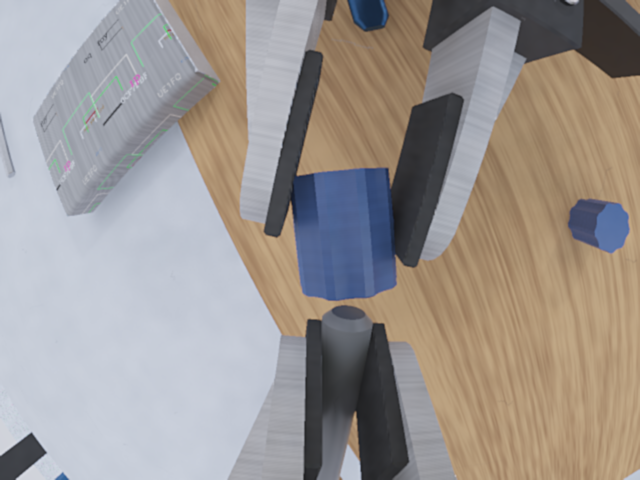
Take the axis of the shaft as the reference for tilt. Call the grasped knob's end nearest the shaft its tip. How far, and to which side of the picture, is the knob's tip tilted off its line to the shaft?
12° to the right
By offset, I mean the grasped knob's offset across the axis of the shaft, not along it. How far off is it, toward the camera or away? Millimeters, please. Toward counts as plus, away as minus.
-2.2 mm
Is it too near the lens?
No
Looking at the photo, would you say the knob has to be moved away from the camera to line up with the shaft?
No
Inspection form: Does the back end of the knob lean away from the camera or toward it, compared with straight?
The back end leans 3° away from the camera.
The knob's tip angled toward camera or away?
toward
